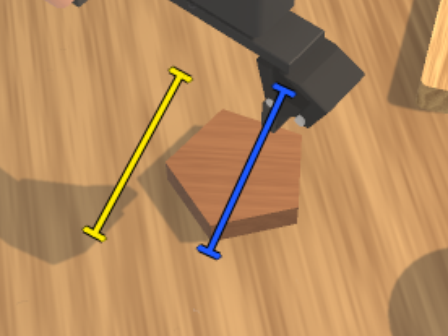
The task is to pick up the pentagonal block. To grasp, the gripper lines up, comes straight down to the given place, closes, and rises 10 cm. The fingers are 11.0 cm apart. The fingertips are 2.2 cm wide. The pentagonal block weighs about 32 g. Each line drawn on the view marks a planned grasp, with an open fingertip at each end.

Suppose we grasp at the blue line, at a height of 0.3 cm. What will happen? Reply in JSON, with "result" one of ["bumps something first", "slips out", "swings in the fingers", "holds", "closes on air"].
{"result": "holds"}
